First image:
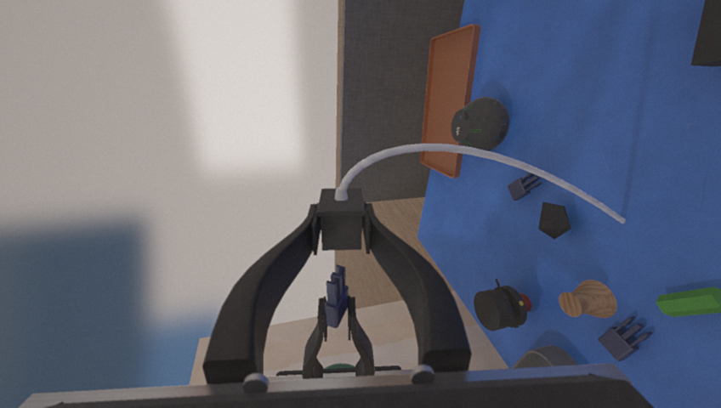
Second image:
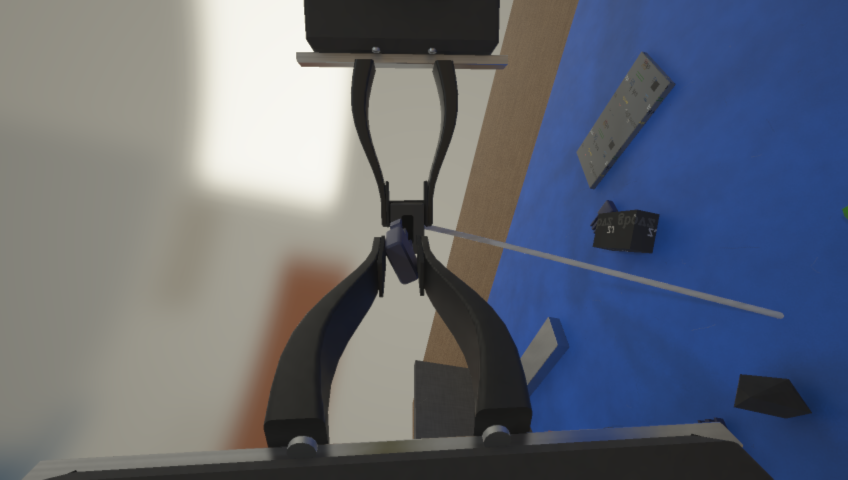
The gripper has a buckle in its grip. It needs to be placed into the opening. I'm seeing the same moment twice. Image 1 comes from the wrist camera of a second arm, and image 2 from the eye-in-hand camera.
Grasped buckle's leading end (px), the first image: [336, 274]
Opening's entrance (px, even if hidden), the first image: [341, 236]
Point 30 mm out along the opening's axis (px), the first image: [342, 277]
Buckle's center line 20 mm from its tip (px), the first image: [336, 295]
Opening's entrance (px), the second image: [407, 229]
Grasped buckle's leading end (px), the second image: [401, 232]
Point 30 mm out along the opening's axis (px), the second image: [408, 237]
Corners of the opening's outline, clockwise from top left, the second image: [401, 215], [413, 215], [413, 244], [401, 244]
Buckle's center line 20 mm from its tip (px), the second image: [401, 246]
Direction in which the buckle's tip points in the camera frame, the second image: [-0.07, -0.37, 0.93]
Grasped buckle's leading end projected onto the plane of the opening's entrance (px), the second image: [401, 226]
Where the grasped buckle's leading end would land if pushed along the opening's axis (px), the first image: [335, 237]
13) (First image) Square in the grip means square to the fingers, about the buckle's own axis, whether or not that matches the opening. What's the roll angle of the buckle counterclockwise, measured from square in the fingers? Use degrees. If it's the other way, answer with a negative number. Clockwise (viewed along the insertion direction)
24
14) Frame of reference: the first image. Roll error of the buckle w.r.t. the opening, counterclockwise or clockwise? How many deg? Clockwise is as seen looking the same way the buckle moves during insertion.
Counterclockwise, 24 deg
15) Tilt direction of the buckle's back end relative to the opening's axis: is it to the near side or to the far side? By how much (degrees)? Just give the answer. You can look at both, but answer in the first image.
Far side, 12 deg
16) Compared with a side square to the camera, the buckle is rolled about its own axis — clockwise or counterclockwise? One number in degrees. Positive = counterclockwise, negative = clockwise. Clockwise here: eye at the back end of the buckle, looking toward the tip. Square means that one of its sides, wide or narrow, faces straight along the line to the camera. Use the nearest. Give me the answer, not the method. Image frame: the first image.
26
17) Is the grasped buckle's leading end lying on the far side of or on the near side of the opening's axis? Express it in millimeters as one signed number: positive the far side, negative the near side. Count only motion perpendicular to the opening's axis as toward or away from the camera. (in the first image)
-2
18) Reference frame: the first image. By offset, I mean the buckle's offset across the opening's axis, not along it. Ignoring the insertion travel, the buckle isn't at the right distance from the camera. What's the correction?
Move it farther from the camera.
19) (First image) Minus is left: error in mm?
-4 mm
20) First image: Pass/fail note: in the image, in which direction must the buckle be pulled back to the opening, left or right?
Right
